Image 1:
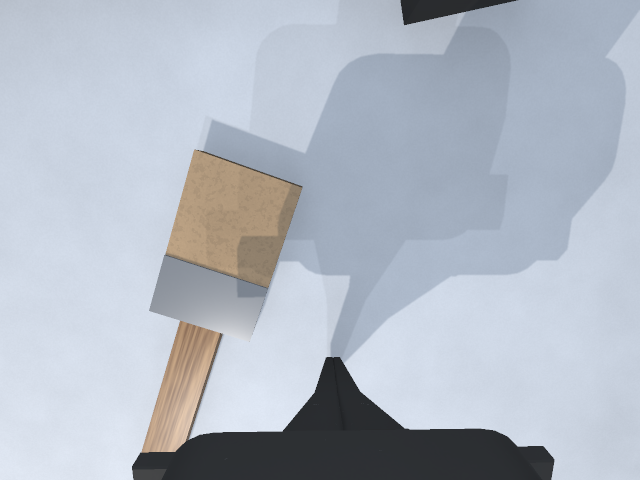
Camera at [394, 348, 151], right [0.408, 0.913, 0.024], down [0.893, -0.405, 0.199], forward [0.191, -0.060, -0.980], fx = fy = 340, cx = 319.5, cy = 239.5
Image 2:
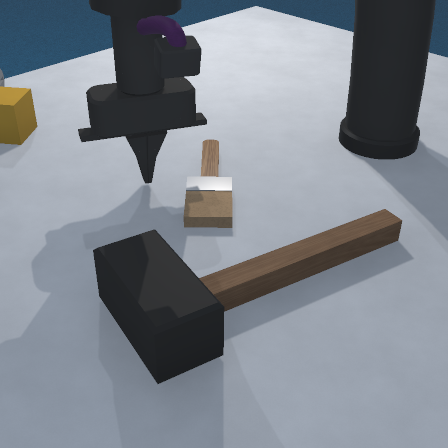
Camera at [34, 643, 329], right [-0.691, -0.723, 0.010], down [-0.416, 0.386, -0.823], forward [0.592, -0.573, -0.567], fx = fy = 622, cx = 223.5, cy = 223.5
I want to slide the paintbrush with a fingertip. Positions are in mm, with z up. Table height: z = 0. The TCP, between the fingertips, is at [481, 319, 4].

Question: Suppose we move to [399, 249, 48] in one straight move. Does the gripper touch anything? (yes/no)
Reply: no

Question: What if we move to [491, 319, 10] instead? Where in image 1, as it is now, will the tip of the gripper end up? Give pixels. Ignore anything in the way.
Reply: [342, 390]
